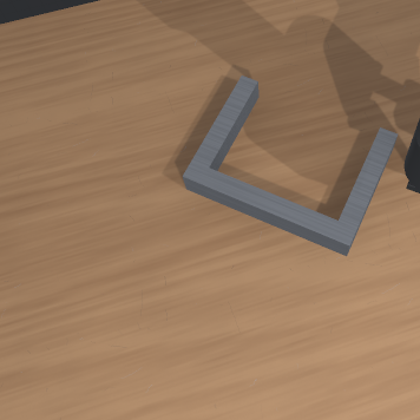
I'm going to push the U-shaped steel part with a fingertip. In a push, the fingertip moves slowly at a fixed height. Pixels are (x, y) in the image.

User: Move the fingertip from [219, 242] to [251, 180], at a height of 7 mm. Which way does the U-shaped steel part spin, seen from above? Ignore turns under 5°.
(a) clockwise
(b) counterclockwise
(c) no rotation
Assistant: a
